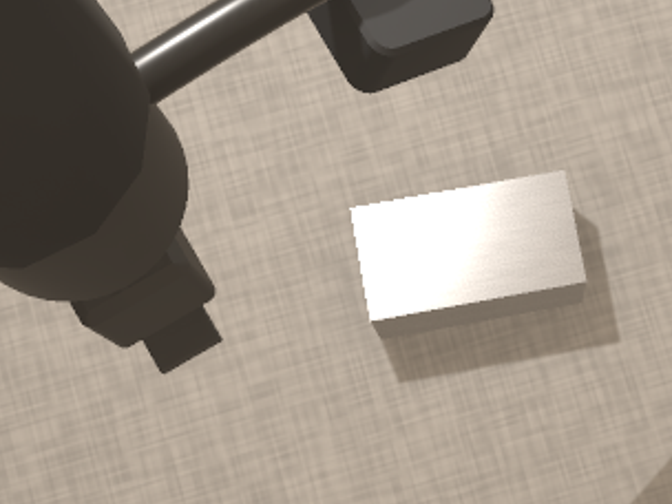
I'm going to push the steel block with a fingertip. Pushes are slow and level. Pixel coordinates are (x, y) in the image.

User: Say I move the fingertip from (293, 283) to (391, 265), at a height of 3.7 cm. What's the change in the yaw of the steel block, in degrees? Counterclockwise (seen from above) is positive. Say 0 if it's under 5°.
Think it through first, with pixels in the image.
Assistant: In the image, it goes mostly right.
The center of mass is at (470, 257). Projected to the push's height, it's at (469, 251).
The push's line passes through the center of mass.
Pushing right, through the center of mass, slides it with almost no turn.
Answer: 0
